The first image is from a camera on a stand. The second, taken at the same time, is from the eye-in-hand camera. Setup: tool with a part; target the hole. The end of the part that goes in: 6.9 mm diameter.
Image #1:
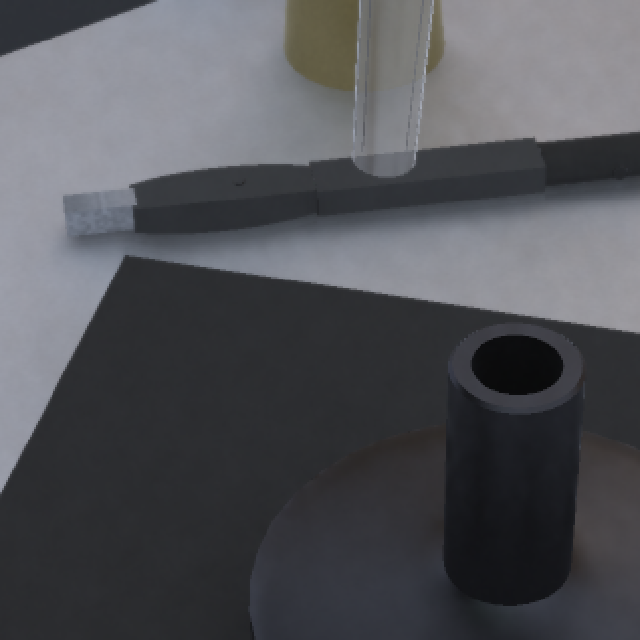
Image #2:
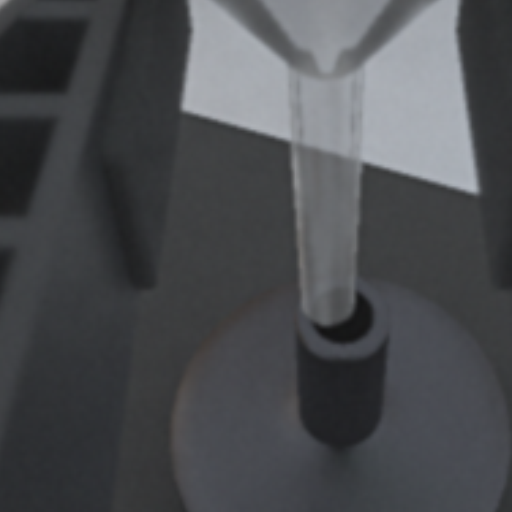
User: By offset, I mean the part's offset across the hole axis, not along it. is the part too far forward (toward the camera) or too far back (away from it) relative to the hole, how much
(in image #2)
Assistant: too far forward, 12 mm
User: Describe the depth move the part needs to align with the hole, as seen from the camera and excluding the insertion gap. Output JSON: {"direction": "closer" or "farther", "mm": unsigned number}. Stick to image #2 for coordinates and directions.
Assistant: {"direction": "farther", "mm": 12}
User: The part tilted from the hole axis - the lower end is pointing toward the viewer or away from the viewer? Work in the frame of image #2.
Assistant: Toward
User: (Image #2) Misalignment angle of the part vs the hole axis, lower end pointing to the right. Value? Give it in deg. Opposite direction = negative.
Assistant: +0.5
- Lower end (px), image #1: (383, 158)
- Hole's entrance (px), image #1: (516, 364)
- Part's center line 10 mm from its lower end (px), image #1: (391, 59)
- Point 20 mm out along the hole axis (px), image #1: (525, 190)
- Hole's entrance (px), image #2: (342, 315)
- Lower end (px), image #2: (328, 303)
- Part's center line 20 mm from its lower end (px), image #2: (326, 177)
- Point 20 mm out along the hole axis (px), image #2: (344, 226)
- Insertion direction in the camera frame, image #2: [0.00, 0.73, 0.69]
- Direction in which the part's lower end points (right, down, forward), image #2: [0.01, 0.77, 0.64]
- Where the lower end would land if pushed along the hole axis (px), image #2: (327, 402)
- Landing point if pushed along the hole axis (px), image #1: (384, 360)
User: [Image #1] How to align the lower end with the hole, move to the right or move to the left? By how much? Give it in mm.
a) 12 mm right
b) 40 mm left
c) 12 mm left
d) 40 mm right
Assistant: a
